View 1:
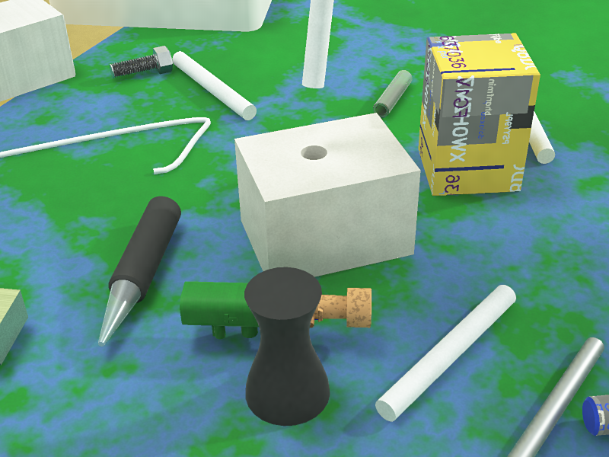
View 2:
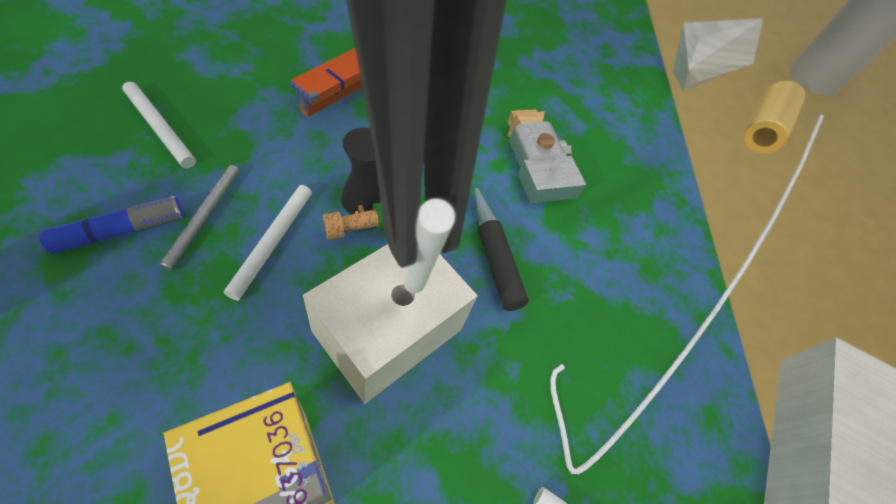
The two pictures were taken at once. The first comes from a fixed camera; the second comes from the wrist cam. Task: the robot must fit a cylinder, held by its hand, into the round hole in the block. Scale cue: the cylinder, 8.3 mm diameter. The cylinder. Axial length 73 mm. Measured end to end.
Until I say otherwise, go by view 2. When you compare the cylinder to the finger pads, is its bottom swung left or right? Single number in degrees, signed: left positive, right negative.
-8
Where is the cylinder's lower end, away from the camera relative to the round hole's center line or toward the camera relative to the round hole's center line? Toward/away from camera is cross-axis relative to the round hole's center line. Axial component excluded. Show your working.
View 2: bottom at (414, 282), round hole at (403, 295)
View 1: bottom at (312, 85), round hole at (313, 152)
Let g be the gap along the axis, d the offset away from view 2's camera, and s the offset to the right in view 2
s ≈ 3.8 mm
In view 2 it looks 5.4 mm out along the axis: 0.44 g + 0.9 d - 0.02 s = 5.4
In view 1 it looks 25.1 mm out along the axis: 0.84 g - 0.47 d + 0.27 s = 25.1
Solving: g = 25.2 mm, d = -6.2 mm
So: toward
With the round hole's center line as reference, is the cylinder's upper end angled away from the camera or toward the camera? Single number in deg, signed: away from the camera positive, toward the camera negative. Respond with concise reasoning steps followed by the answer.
Bottom at (414, 282)
50 mm back along its center line: (427, 245)
If it were straight, that would be at (432, 202)
The difference has a component of 39.0 px toward the camera
At about 2.88 px/mm, that's 39.0 / 2.88 = 13.5 mm
Its upper end leans asin(13.5 / 50) = 16° that way, so its bottom points away from the camera
So: -16
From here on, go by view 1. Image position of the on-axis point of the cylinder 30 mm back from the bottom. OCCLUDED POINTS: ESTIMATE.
(321, 3)
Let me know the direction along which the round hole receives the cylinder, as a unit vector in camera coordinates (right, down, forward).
[0.02, 0.79, 0.62]
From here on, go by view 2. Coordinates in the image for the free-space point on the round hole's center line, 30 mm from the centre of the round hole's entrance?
(409, 260)
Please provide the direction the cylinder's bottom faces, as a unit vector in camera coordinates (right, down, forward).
[-0.14, 0.27, 0.95]
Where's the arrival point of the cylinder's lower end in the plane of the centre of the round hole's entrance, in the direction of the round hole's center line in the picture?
(409, 309)
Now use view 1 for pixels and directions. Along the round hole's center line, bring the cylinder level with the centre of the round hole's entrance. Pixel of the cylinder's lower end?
(313, 142)
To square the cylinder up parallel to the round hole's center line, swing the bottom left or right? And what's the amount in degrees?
right, 7°
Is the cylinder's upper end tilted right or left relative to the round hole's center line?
right
